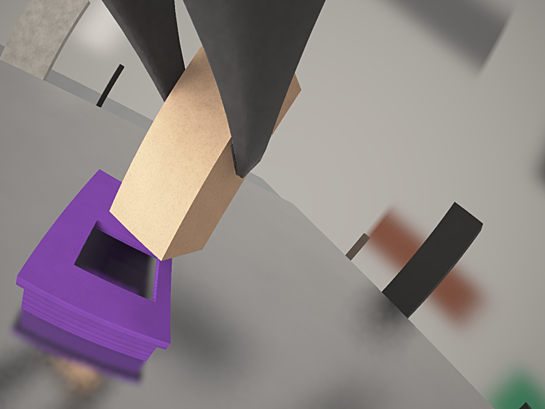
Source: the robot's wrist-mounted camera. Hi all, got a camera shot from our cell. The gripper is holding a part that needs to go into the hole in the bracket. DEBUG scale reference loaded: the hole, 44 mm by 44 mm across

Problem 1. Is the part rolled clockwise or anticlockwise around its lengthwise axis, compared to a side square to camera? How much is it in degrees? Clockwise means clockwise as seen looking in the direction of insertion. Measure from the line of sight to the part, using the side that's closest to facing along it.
Clockwise, 30°

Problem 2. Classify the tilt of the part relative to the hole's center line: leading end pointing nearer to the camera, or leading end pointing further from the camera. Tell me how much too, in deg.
Nearer, 6°

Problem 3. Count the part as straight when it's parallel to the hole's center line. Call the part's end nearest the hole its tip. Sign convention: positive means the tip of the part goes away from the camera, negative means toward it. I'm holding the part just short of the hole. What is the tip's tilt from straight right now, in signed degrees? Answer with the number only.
-6

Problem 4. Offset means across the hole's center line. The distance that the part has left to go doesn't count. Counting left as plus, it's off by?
-9.7 mm

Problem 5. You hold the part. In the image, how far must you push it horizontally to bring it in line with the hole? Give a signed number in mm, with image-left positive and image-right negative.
+9.7 mm

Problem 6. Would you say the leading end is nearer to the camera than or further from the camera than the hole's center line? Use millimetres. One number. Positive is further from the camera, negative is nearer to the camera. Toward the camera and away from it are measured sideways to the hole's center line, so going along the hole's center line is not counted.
3.9

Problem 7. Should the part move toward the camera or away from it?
toward

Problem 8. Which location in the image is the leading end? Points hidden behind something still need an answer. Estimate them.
[157, 231]

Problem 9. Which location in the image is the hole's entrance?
[122, 258]

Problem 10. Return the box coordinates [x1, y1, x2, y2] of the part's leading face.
[109, 210, 202, 260]

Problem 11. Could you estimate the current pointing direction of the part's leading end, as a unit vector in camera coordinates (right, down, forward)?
[-0.53, 0.84, 0.12]

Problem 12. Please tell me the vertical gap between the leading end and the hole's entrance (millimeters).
23.5 mm

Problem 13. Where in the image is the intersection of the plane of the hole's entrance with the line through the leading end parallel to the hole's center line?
[139, 263]

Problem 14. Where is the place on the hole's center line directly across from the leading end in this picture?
[139, 225]
